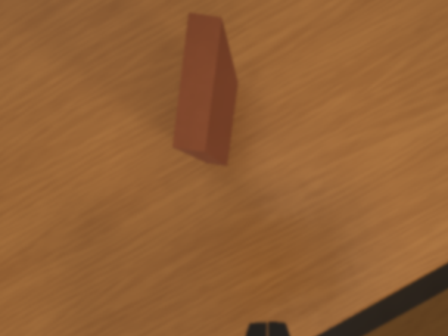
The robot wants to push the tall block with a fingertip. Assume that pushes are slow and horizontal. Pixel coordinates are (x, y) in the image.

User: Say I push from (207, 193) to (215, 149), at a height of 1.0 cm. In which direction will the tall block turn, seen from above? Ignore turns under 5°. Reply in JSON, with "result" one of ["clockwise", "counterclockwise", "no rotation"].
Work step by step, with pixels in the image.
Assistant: In the image, it goes mostly up.
The center of mass is at (212, 107). Projected to the push's height, it's at (220, 120).
The push's line passes through the center of mass.
Pushing up, through the center of mass, slides it with almost no turn.
Answer: {"result": "no rotation"}
